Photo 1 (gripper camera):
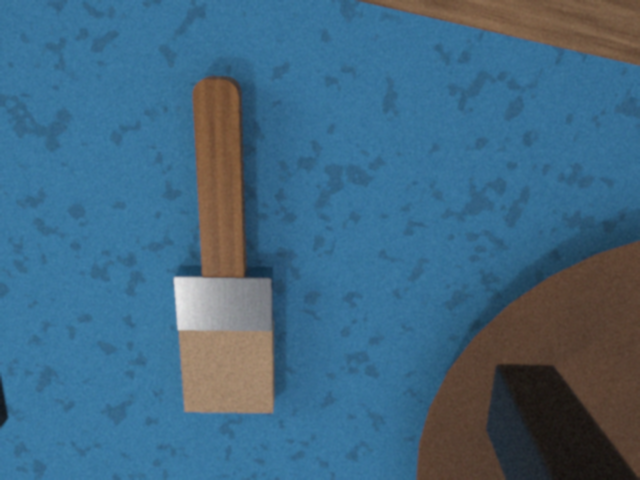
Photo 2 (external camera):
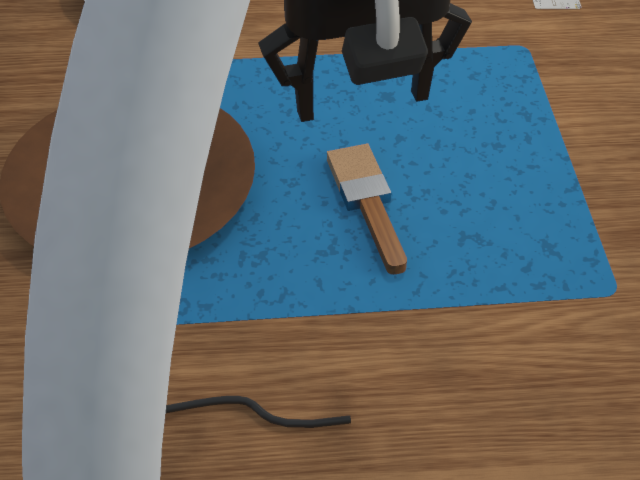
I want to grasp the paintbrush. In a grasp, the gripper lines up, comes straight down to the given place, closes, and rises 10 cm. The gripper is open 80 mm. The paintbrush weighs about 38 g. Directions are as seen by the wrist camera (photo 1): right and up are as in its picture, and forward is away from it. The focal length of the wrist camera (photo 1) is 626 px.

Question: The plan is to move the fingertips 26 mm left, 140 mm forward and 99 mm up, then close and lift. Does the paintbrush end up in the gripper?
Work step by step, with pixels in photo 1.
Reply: Open fingertips: (119, 45) and (325, 52)
Their height above the table: 8 mm
Way in: clear.
Between the pads: nothing. They close 4 mm to the side of it.
Answer: No

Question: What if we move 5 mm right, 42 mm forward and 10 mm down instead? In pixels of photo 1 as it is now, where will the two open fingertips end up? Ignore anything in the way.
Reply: (117, 385) and (463, 394)

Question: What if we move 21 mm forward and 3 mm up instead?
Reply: (57, 344) and (461, 354)

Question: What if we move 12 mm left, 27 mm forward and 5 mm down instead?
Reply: (10, 378) and (396, 388)
